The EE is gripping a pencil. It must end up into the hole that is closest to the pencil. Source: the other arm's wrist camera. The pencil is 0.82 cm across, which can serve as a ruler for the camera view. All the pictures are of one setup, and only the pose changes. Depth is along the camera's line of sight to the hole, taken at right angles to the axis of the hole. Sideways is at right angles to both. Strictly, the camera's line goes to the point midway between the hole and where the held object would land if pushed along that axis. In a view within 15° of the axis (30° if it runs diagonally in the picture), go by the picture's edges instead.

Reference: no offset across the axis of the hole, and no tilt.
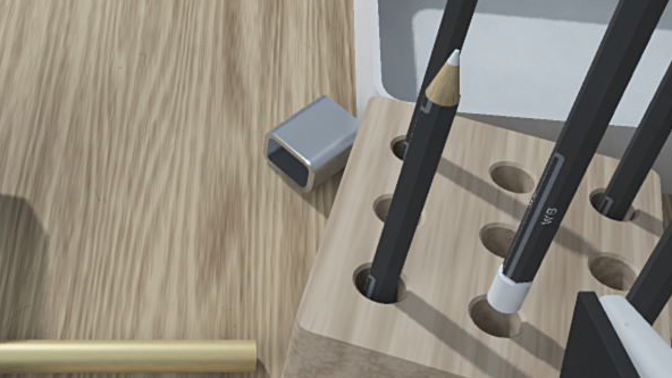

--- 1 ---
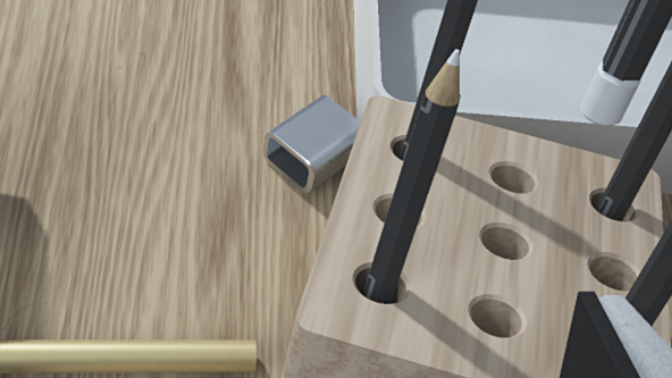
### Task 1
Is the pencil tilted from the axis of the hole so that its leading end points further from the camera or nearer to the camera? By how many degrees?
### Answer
0.1° nearer
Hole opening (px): (497, 315)
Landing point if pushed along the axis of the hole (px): (502, 321)
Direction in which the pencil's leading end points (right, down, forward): [-0.14, 0.69, 0.71]
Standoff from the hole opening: 59.2 mm

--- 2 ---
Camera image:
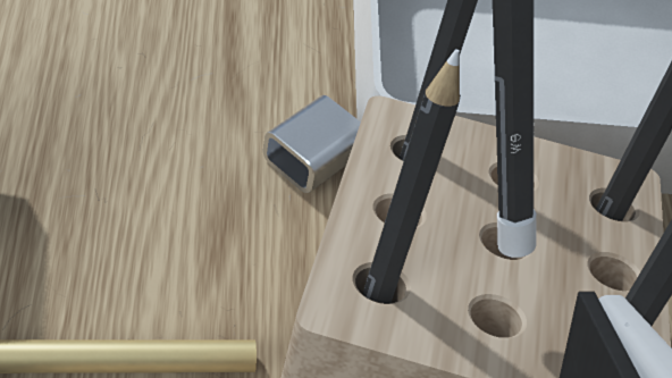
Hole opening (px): (497, 315)
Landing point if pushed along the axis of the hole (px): (487, 313)
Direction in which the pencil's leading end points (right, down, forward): [0.19, 0.73, 0.65]
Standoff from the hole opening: 21.2 mm

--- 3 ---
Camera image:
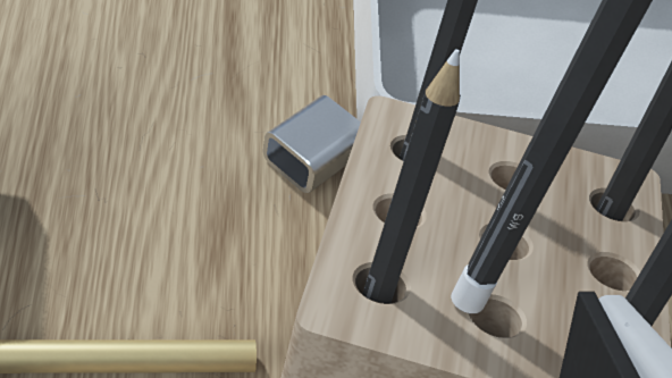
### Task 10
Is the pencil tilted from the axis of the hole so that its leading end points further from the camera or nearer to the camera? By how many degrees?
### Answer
0.2° further
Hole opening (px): (497, 315)
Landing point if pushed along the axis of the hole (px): (465, 304)
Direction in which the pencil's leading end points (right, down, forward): [-0.19, 0.66, 0.72]
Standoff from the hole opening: 0.3 mm

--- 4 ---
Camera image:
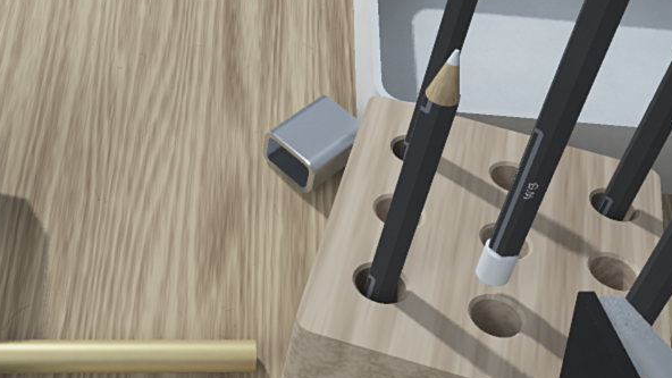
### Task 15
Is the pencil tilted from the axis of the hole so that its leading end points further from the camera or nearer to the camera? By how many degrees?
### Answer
2.3° further
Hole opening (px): (497, 315)
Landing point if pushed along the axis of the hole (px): (484, 291)
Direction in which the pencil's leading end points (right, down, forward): [-0.11, 0.67, 0.73]
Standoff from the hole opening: 5.2 mm

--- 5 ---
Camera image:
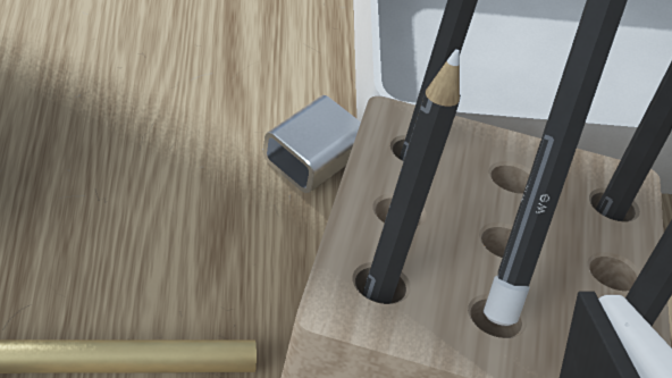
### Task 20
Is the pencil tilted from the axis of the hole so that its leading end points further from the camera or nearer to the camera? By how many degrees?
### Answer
18.9° nearer
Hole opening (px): (497, 315)
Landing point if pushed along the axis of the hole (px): (496, 324)
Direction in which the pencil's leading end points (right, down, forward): [-0.19, 0.88, 0.43]
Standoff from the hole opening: 2.0 mm

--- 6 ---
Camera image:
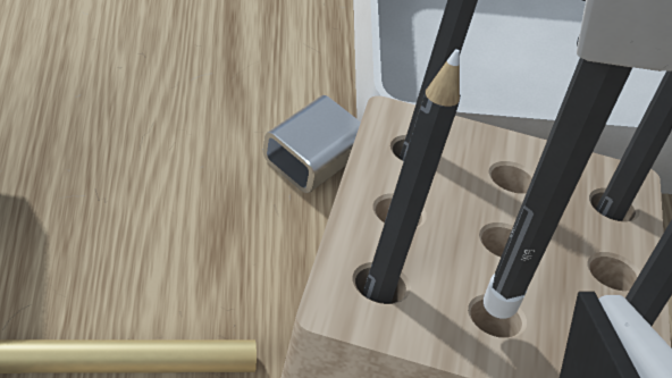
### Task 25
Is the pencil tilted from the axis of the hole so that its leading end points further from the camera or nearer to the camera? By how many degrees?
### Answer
20.9° further
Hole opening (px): (497, 315)
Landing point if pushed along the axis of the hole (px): (489, 327)
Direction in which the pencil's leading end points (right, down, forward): [0.04, 0.44, 0.90]
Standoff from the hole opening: 8.0 mm

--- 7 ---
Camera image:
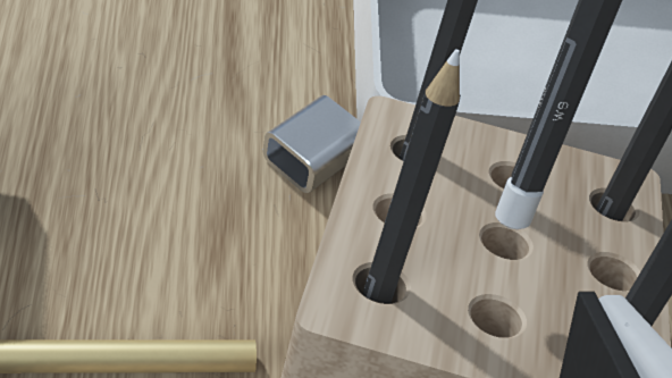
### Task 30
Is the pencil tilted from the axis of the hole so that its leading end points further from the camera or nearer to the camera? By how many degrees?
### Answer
5.0° nearer
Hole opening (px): (497, 315)
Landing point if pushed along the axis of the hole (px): (480, 291)
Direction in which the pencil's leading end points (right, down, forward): [-0.15, 0.75, 0.64]
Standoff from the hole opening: 23.1 mm
